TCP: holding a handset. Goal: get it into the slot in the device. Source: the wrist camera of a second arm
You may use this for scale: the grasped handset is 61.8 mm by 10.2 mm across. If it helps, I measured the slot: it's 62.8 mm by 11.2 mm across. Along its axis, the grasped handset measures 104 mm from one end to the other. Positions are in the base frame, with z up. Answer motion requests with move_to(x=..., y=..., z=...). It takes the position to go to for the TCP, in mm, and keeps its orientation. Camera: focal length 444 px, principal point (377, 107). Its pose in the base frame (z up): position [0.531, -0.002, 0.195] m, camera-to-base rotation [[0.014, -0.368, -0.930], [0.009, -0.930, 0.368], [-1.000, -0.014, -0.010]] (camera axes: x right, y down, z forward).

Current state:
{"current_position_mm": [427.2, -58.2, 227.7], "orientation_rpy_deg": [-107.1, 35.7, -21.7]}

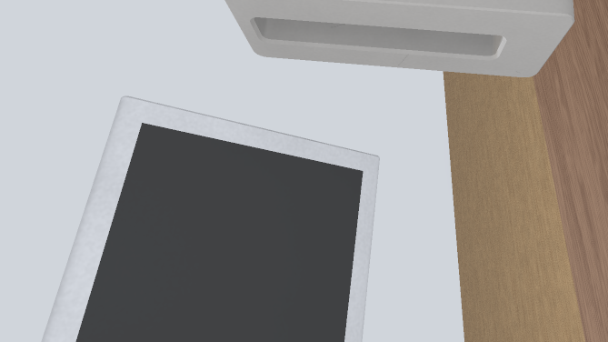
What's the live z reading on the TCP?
227.7 mm
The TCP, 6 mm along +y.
move_to(x=427.2, y=-52.2, z=227.7)
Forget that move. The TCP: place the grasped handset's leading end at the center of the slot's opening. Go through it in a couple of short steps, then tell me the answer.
Now at [427.2, -58.2, 227.7]
Move by [3.2, 24.8, -27.6]
x: 427.2 + 3.2 = 430.4
y: -58.2 + 24.8 = -33.4
z: 227.7 - 27.6 = 200.1
=> move_to(x=430.4, y=-33.4, z=200.1)
